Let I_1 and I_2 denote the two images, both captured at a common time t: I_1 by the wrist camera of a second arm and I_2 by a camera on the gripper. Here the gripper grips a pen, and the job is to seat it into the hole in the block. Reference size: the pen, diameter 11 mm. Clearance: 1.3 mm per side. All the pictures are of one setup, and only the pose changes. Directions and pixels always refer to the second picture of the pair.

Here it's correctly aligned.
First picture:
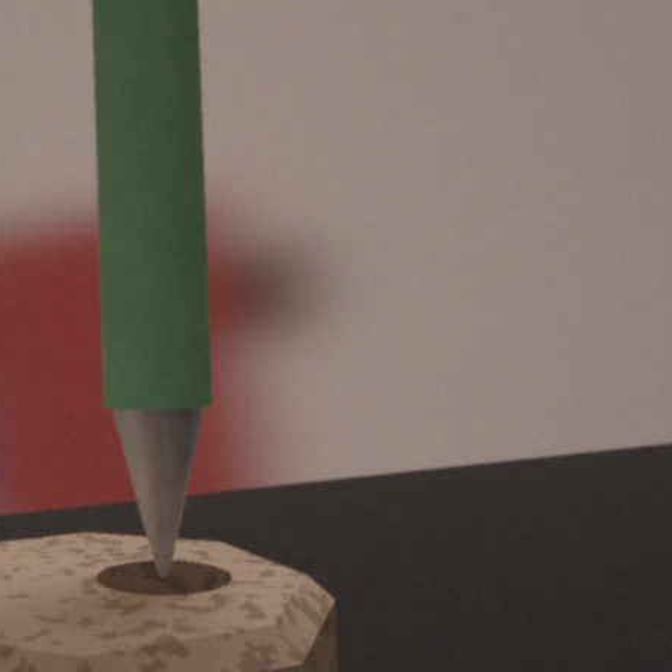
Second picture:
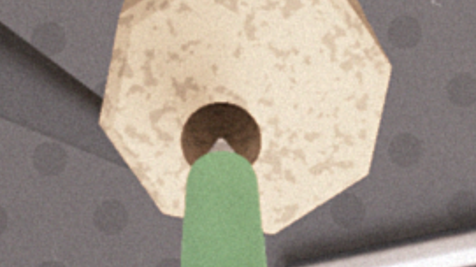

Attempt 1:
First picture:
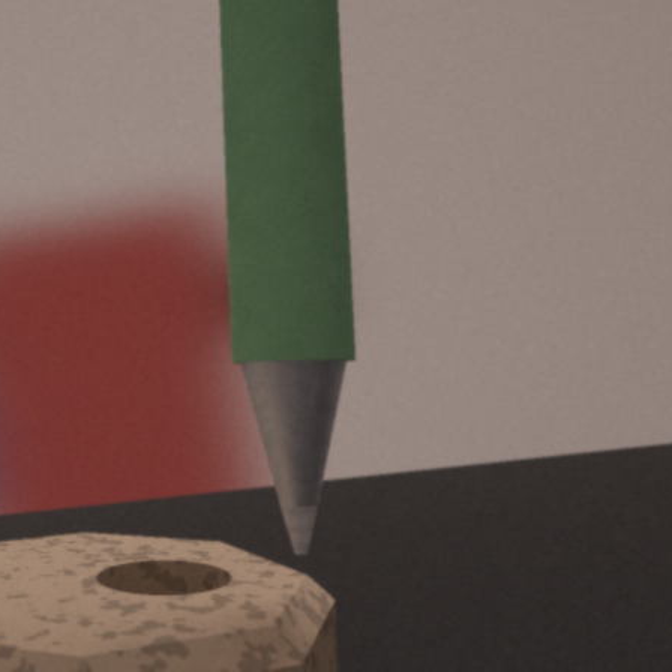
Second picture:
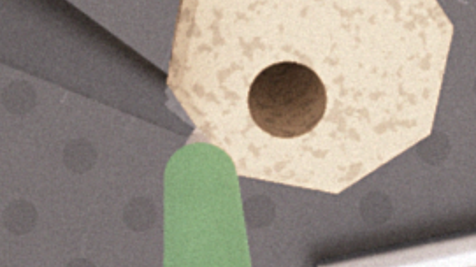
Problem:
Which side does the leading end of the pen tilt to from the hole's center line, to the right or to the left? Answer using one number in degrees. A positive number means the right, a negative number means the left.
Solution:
-2

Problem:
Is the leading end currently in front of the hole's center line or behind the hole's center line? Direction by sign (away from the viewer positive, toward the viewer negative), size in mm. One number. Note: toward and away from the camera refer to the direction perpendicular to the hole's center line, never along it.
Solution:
3

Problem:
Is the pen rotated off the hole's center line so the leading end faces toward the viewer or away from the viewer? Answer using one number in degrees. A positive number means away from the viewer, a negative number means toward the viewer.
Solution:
-3
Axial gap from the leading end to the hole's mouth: 4 mm

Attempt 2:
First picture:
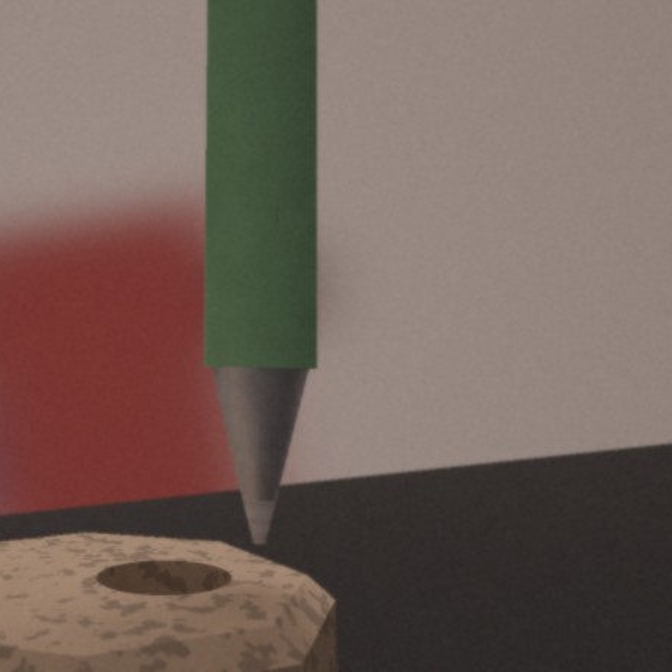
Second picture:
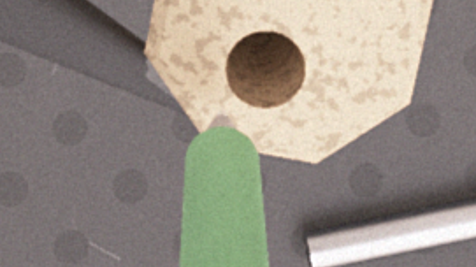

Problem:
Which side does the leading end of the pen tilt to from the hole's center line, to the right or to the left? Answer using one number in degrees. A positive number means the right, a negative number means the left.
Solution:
0

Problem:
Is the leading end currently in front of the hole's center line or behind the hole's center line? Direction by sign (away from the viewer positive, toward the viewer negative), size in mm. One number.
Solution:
5

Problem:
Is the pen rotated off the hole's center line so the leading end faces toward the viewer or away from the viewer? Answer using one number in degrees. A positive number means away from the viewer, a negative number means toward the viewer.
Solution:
-3
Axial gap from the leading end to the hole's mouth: 4 mm

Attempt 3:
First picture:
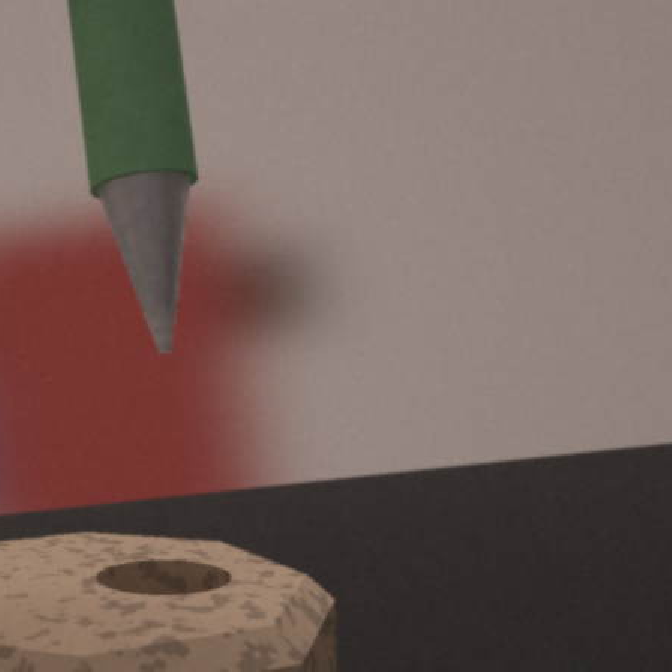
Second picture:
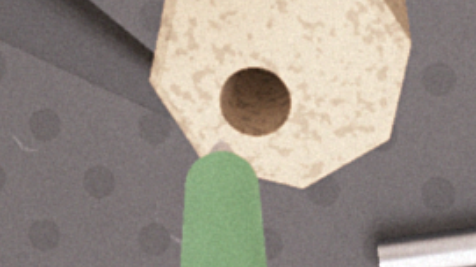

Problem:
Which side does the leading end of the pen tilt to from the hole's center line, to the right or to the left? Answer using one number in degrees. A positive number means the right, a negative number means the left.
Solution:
-8

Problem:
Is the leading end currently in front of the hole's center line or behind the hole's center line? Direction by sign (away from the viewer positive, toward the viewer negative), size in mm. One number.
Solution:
0

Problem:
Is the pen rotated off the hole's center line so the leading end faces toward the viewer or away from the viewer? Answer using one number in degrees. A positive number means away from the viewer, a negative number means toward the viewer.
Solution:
3
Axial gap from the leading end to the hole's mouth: 23 mm
